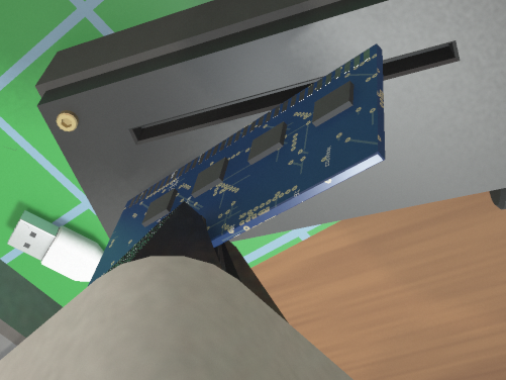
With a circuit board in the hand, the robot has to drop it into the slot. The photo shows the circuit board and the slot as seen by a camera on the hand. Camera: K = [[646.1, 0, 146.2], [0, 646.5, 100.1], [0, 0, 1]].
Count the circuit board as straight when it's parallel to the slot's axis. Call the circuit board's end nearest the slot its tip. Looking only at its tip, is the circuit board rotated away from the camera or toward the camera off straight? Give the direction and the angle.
Toward the camera, 2°

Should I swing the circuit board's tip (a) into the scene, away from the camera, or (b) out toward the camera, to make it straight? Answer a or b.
a

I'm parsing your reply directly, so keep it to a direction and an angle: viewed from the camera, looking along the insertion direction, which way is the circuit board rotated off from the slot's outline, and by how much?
counterclockwise 23°

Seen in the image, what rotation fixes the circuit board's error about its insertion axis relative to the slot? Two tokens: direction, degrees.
clockwise 23

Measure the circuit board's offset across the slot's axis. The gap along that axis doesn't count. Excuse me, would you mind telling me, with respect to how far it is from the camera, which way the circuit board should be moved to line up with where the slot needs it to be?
Nearer the camera

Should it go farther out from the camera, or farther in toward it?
Farther in toward the camera, 4 mm.

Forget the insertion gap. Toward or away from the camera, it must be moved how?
Toward the camera

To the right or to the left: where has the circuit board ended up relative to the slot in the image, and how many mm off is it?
To the left, 9 mm

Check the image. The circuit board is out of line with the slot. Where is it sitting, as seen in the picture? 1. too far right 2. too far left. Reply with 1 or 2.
2

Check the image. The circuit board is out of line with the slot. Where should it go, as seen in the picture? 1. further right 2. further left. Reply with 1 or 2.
1

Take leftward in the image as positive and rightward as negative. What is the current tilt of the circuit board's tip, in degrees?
-7°
